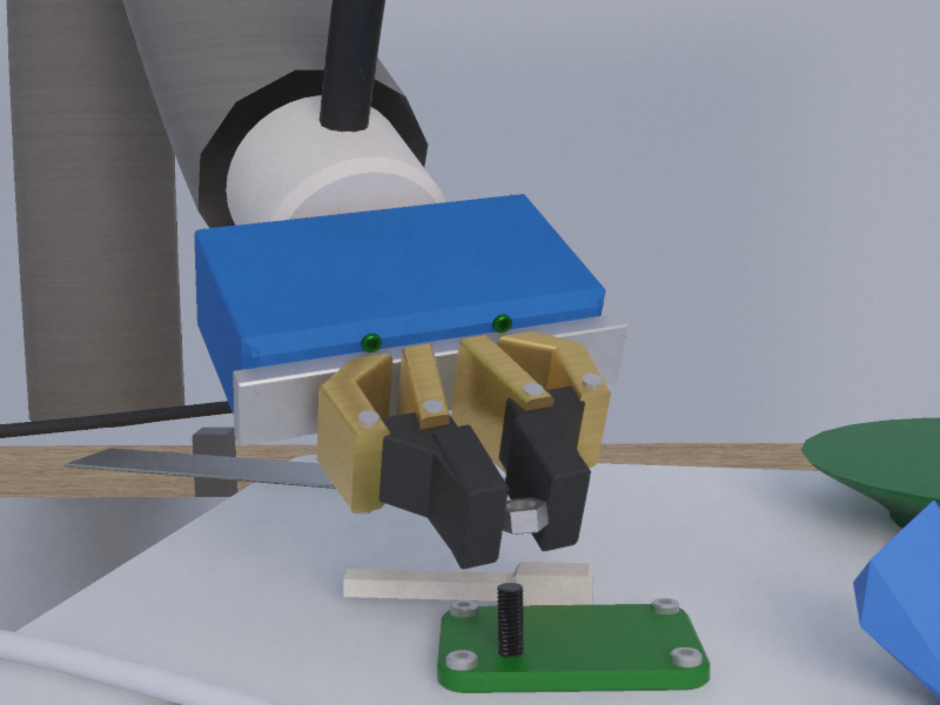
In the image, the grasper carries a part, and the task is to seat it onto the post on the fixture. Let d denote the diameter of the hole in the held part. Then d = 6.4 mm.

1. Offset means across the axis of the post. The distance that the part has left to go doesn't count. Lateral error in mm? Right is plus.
3.0 mm
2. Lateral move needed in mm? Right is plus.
-3.0 mm
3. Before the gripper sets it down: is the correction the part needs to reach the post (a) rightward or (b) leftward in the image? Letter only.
b
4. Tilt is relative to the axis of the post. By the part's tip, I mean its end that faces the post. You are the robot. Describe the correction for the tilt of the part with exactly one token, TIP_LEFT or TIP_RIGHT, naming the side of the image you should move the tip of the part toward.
TIP_LEFT
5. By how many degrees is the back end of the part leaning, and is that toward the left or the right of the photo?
4°, toward the left.
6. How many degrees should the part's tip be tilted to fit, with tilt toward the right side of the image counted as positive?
-4°
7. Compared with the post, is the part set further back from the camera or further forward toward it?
Further forward
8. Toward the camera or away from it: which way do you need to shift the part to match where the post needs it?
Away
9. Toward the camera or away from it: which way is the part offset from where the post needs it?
Toward
